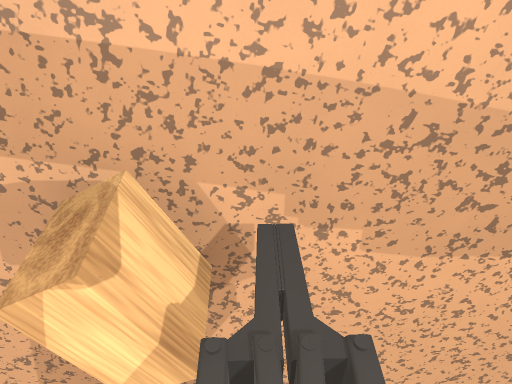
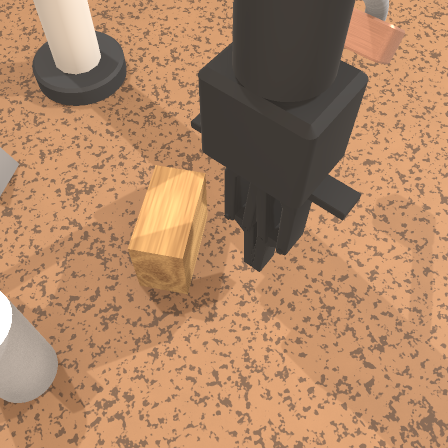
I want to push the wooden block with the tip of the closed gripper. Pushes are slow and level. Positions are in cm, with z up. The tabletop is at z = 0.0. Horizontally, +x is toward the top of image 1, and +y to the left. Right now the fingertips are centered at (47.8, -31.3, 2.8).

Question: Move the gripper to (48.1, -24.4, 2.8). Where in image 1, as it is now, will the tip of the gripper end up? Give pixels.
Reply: (105, 237)

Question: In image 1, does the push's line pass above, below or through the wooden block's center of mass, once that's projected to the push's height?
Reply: Above it

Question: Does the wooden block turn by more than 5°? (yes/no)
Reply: yes

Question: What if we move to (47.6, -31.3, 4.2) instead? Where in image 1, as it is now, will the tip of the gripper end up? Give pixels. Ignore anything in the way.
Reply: (276, 269)

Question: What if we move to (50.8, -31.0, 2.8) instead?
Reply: (266, 183)

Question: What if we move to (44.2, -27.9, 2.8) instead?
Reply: (199, 295)
